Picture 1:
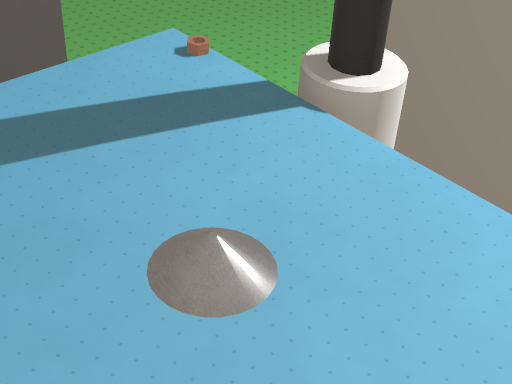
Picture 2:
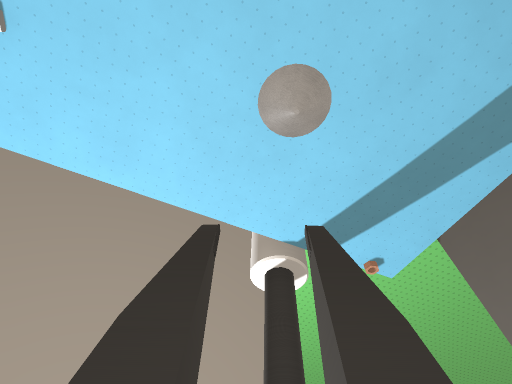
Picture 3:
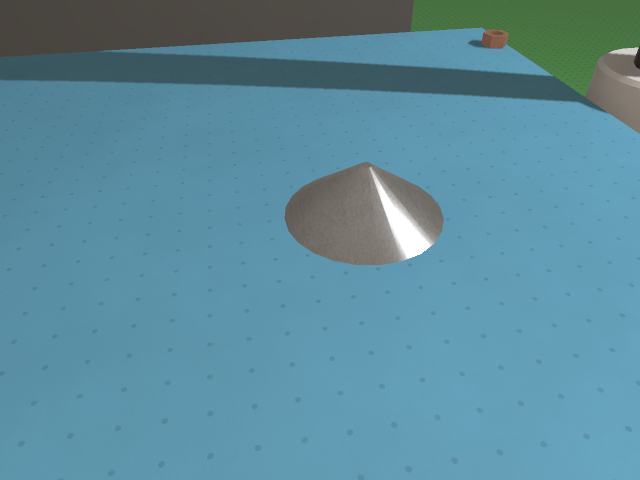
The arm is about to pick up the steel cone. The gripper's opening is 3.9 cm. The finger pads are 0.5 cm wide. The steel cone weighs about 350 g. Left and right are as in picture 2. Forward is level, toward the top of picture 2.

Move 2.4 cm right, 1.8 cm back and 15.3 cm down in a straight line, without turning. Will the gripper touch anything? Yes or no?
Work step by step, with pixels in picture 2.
Path of the gripper's tip: (262, 227) to (288, 131)
Height above the table: 19.9 cm to 4.7 cm
Nothing is in the way.
Answer: No
